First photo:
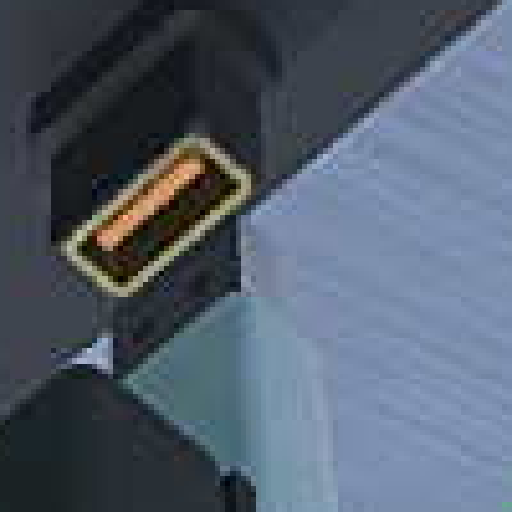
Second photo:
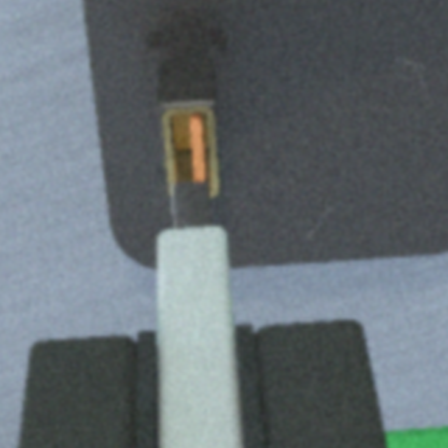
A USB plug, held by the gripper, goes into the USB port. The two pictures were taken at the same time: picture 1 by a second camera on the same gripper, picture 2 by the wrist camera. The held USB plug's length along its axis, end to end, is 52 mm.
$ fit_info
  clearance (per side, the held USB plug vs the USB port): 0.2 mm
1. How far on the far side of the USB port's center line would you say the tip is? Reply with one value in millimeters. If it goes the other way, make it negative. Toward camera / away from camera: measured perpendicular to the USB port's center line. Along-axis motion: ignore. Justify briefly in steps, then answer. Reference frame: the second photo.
The second photo: tip at (193, 221), USB port at (191, 154)
The first photo: tip at (193, 280), USB port at (157, 217)
Let g be the gap along the axis, d the offset away from the second photo's camera, and s the offset to the right in the second photo
s ≈ 0.0 mm
In the second photo it looks 8.5 mm out along the axis: 0.51 g + 0.86 d = 8.5
In the first photo it looks 4.3 mm out along the axis: 0.52 g - 0.57 d - 0.64 s = 4.3
Solving: g = 11.6 mm, d = 3.0 mm
=> 3.0
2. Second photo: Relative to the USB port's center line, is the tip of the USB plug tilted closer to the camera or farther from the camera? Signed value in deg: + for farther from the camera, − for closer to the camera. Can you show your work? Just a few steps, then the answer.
If it were straight, the USB plug would be seen about 34° from end-on
It's seen about 34° from end-on
Its tail end leans 34 - 34 = 0°
=> 0
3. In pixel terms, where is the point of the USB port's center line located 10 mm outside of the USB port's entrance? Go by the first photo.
(159, 294)
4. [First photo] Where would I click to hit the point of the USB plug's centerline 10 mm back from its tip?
(197, 365)
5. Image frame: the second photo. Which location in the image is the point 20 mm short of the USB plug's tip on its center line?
(197, 319)
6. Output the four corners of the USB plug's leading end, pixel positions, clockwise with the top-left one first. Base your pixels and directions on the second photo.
(172, 182), (208, 179), (214, 258), (179, 261)
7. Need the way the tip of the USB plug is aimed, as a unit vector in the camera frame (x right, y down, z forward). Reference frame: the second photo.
[-0.04, -0.61, 0.79]
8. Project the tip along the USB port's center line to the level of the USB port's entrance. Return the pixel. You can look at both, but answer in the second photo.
(191, 173)
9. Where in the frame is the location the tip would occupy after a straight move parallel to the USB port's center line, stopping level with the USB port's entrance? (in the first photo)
(188, 192)
